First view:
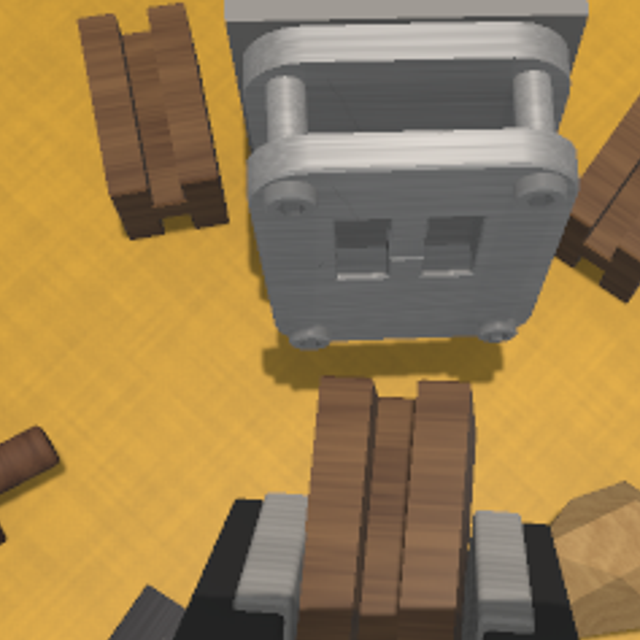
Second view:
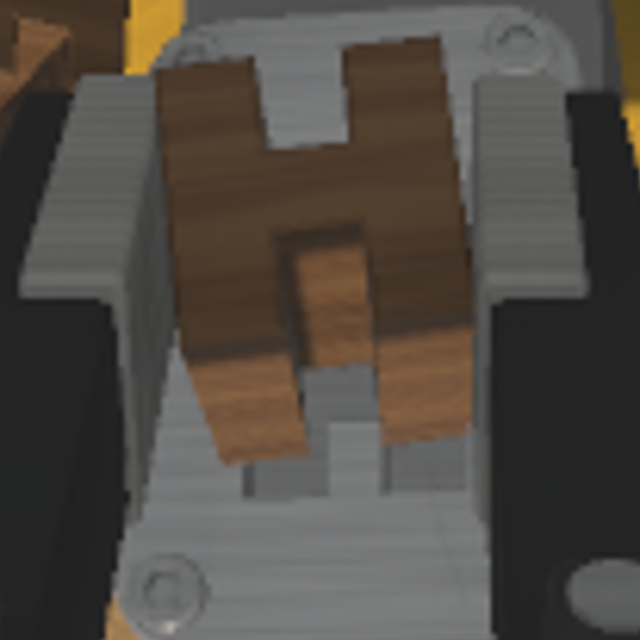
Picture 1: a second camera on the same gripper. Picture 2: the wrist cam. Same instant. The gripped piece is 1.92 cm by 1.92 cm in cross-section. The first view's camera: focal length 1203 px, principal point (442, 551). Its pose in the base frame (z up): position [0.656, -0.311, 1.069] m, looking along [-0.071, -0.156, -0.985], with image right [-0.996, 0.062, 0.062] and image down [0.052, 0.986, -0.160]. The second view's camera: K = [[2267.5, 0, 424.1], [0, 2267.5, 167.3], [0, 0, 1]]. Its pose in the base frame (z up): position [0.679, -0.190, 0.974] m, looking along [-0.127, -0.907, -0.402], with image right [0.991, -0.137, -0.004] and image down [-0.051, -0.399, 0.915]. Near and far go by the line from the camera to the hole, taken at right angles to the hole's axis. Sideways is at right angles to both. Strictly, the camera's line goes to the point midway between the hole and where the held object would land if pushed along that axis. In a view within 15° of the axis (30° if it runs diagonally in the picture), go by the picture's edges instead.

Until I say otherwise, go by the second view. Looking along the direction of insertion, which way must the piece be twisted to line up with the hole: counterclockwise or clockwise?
clockwise

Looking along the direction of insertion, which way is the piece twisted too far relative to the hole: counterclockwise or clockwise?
counterclockwise

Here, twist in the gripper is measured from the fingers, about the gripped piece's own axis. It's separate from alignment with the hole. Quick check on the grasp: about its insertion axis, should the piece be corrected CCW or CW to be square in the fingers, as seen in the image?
CW

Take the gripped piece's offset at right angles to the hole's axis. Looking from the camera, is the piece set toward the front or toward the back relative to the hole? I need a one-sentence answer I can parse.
It is set toward the front.

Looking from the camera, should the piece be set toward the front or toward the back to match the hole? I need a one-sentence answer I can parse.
It should be set toward the back.

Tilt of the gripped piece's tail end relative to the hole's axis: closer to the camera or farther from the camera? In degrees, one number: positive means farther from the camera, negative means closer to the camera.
-7

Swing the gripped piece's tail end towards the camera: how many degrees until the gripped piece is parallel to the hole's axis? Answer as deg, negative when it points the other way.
-7
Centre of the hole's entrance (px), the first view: (407, 249)
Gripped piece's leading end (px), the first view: (402, 403)
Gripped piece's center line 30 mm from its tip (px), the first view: (384, 624)
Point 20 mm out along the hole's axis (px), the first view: (416, 387)
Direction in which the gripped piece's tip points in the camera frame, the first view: [0.07, -0.97, 0.22]
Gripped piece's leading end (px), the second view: (332, 333)
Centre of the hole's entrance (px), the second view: (355, 384)
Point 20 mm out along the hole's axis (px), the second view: (314, 307)
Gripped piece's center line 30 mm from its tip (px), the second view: (315, 207)
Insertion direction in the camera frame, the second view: [0.14, 0.40, 0.91]
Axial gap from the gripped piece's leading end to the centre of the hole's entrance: 23.2 mm
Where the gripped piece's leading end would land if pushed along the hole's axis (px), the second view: (378, 420)
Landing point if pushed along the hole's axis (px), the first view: (393, 240)
